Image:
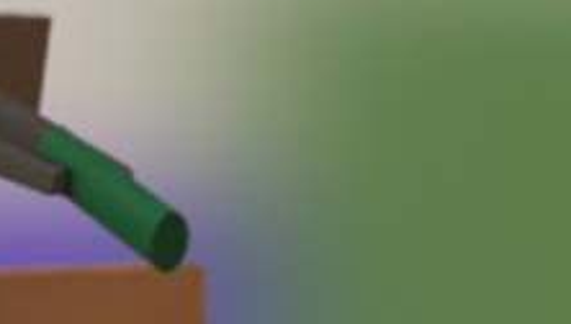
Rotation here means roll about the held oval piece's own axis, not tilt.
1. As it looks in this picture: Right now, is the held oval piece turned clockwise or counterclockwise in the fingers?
Counterclockwise
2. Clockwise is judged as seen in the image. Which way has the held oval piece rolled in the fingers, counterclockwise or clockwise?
Counterclockwise
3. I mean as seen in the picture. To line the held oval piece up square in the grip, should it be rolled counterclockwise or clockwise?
Clockwise
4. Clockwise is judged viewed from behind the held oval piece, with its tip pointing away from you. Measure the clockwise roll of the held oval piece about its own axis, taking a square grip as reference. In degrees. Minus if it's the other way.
15
